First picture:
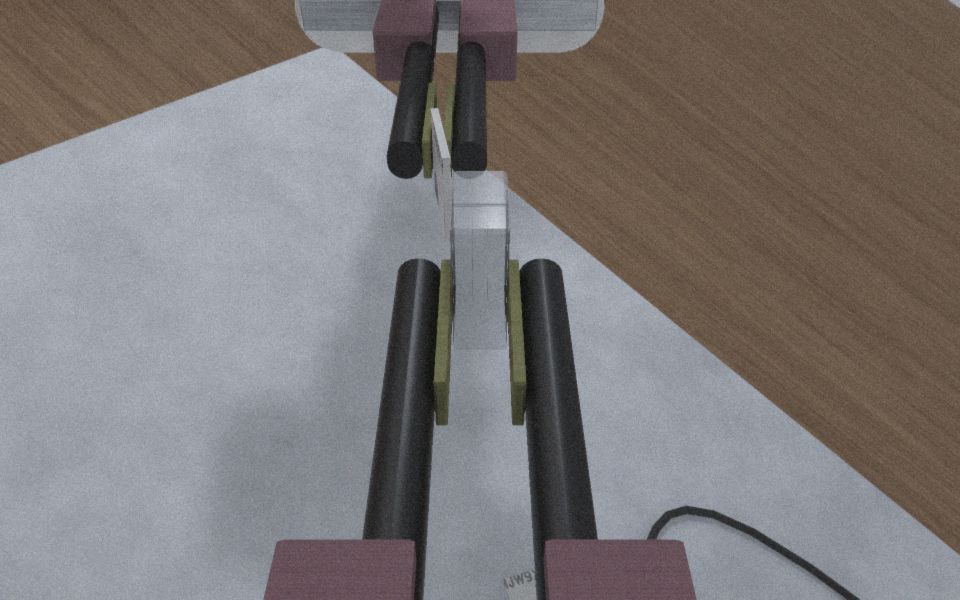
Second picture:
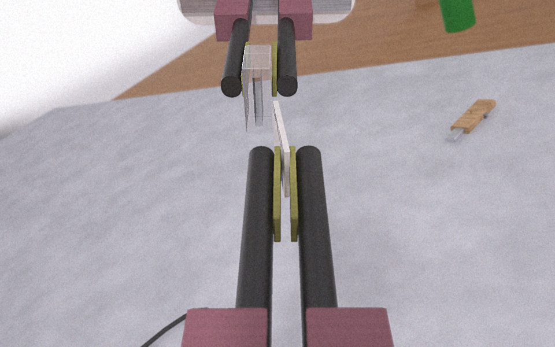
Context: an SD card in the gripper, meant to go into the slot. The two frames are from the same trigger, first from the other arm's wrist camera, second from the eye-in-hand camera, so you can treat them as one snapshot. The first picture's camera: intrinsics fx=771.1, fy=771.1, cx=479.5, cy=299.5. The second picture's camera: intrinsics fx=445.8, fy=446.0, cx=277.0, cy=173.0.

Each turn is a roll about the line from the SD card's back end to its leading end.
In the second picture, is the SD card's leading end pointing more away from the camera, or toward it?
away
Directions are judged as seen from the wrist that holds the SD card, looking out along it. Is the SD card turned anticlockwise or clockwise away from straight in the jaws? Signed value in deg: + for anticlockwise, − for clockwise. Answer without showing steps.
0
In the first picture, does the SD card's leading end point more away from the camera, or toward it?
toward
